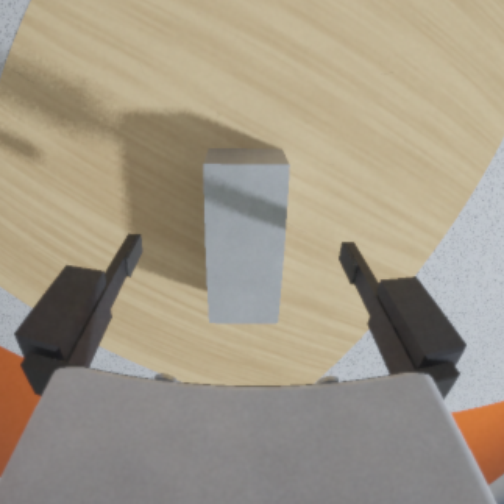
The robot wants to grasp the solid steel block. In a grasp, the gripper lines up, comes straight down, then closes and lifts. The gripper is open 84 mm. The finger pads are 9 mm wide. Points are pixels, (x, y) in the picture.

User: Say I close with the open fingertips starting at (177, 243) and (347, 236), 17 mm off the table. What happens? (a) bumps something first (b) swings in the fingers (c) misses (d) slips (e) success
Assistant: e
